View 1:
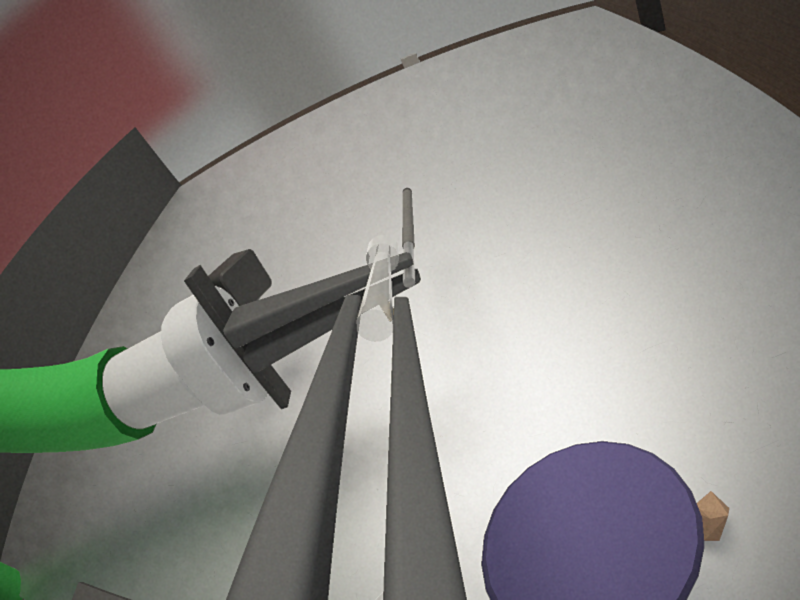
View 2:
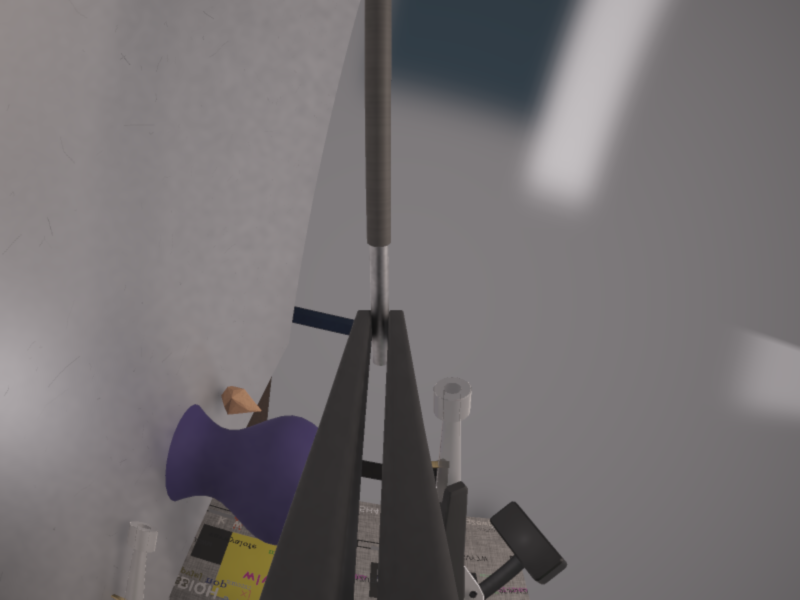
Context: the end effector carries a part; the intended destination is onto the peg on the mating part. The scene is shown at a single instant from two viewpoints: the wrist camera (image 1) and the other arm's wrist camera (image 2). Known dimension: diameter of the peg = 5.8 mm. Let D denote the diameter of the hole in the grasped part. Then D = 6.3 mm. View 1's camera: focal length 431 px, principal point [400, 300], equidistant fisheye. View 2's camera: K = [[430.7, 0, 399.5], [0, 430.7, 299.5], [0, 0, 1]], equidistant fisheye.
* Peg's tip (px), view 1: [409, 282]
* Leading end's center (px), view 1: [383, 249]
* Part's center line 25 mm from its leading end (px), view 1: [380, 273]
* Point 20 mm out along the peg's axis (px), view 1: [409, 304]
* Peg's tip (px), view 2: [381, 361]
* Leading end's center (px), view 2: [452, 388]
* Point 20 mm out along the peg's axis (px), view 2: [382, 405]
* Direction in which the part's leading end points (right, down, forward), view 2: [-0.04, -0.89, -0.46]
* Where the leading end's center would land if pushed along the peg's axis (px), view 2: [454, 363]
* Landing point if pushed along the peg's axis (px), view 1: [384, 239]
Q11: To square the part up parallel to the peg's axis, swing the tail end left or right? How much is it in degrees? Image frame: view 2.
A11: 3° left
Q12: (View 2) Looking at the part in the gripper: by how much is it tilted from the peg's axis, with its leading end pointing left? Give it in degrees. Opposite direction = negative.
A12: 3
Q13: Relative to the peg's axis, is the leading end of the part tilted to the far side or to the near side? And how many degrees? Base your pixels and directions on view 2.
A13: 1° to the near side
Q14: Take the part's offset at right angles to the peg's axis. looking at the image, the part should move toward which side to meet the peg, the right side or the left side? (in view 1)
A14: the right side
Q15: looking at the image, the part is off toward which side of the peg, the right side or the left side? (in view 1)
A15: the left side
